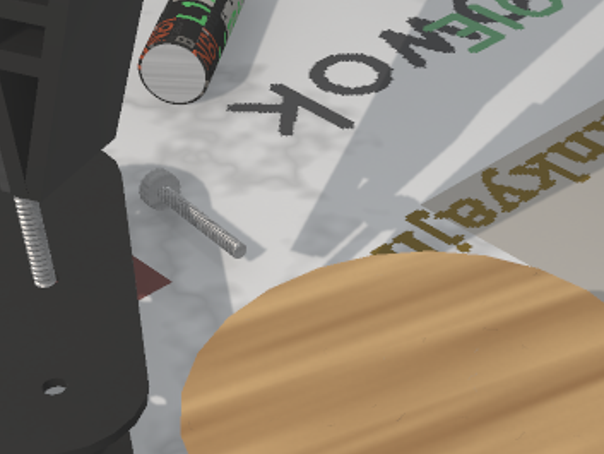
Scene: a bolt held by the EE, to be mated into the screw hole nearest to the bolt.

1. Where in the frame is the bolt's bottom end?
(45, 281)
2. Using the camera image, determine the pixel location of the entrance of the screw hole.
(54, 386)
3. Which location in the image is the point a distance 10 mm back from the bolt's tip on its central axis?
(30, 218)
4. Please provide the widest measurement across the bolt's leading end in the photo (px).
22
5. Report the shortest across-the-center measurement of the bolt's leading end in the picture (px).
12
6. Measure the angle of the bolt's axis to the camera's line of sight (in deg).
56
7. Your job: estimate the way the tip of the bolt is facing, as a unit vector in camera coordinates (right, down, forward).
[0.01, 0.75, 0.66]
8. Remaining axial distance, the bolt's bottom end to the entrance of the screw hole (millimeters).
19.4 mm
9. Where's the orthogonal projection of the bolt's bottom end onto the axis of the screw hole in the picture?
(29, 276)
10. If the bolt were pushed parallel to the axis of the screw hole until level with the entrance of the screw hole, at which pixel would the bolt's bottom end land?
(70, 392)
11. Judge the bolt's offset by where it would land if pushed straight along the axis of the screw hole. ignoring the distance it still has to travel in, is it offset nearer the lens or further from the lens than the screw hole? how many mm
nearer the lens, 2.0 mm
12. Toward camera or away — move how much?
2.0 mm away from the camera.
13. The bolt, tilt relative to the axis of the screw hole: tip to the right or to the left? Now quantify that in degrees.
1° right
